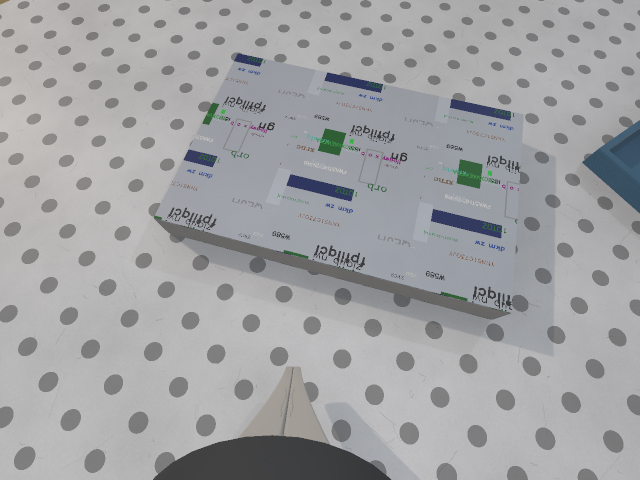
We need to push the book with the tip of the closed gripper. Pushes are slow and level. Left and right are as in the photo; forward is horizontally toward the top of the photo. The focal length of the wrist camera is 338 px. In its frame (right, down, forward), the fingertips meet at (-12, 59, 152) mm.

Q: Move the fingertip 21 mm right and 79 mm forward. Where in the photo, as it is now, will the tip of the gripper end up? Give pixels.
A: (336, 213)

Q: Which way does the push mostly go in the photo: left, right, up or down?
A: up

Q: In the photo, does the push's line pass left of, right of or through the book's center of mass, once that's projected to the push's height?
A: Through it

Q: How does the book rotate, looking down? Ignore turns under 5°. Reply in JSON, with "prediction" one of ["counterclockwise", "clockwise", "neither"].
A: {"prediction": "neither"}
